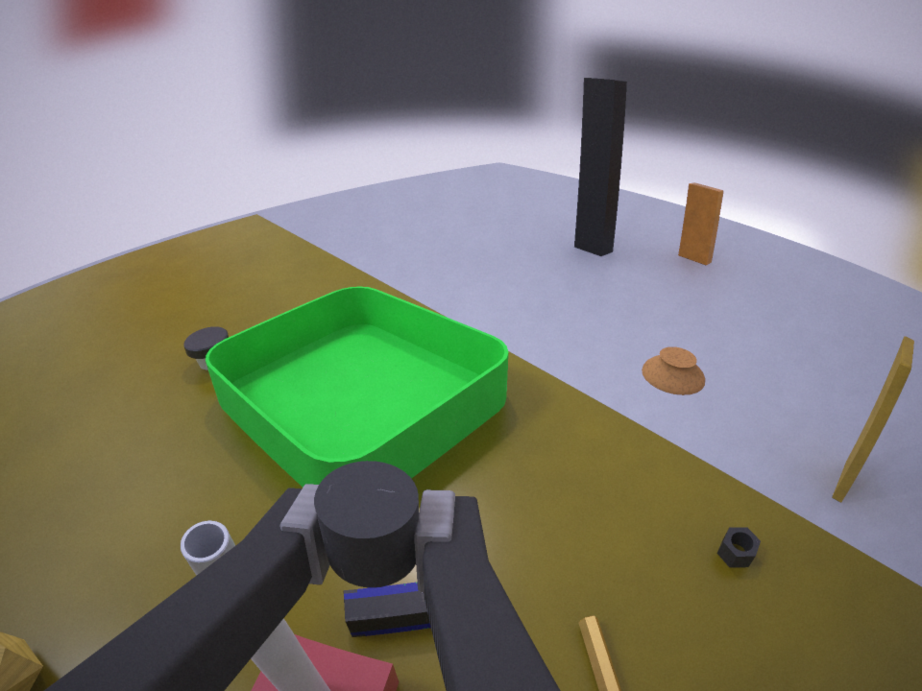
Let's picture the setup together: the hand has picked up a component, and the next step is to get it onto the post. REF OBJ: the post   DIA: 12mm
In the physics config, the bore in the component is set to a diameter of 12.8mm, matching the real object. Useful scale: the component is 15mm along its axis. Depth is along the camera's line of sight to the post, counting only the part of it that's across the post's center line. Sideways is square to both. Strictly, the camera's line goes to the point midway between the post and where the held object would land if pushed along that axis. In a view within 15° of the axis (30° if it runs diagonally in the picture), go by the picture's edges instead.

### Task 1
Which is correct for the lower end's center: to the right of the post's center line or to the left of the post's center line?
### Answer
Right
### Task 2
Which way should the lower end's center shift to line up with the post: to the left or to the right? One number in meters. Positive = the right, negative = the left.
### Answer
-0.0314
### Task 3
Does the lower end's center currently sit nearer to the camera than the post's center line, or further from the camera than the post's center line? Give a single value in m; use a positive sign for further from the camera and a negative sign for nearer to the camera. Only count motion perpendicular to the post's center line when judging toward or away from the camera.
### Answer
-0.0245
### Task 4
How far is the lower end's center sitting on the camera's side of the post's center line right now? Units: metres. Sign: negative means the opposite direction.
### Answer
0.0245
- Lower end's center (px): [373, 549]
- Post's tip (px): [204, 540]
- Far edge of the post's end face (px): [199, 522]
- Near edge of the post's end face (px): [209, 560]
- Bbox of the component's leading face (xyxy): [327, 514, 419, 588]
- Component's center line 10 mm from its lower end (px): [368, 516]
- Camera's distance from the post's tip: 11.6 cm
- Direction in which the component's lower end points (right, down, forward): [-0.05, 0.86, 0.52]
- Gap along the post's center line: 0.0062 m
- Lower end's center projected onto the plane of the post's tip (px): [377, 567]
